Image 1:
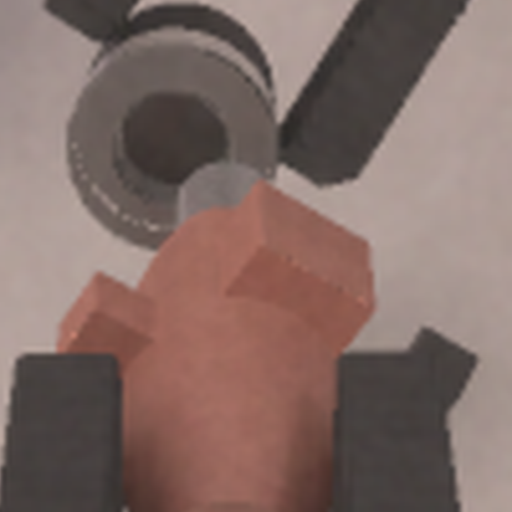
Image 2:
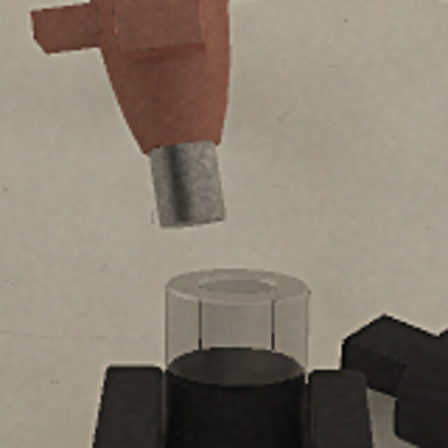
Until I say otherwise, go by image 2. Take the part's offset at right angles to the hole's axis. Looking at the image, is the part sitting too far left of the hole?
Yes
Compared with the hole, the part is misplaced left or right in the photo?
Left
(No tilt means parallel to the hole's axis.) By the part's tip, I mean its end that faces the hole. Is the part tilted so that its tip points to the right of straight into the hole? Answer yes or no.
yes
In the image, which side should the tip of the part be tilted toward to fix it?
Left
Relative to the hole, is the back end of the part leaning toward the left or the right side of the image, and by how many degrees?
Toward the left side, 10 degrees
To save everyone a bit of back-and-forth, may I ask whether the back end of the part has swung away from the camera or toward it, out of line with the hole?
Away
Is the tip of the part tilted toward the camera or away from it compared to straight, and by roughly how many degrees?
Toward the camera, 15°
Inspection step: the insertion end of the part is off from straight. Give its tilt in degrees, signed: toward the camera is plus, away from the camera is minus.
15°
